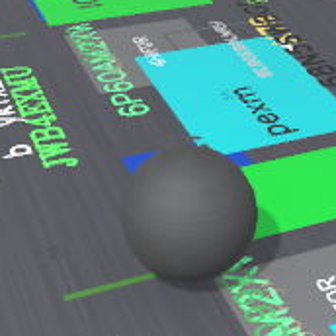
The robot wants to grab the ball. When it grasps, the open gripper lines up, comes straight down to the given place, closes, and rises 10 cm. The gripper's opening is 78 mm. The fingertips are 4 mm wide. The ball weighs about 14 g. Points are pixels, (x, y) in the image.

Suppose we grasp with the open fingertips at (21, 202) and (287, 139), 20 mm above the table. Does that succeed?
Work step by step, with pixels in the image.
Way in: clear.
The fingers overlap it by 2 mm from their tips.
They only catch its edge, so the first finger pushes it aside.
Answer: No.
